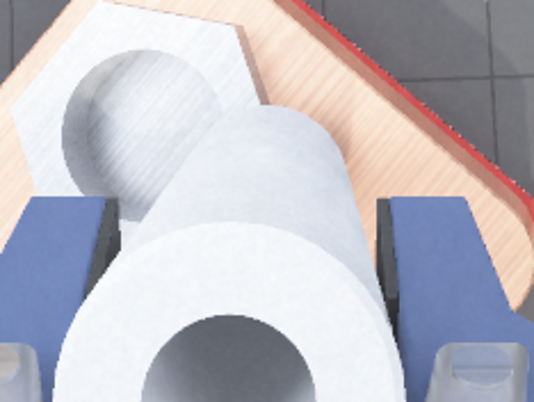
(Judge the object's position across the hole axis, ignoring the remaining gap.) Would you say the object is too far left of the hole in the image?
No
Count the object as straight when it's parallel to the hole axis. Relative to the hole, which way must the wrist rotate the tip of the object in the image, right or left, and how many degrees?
Right, 9 degrees
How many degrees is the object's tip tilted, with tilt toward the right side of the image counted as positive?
-9°
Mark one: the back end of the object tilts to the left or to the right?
right
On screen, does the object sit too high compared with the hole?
No
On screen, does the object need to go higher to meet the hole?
Yes
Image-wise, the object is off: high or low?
Low
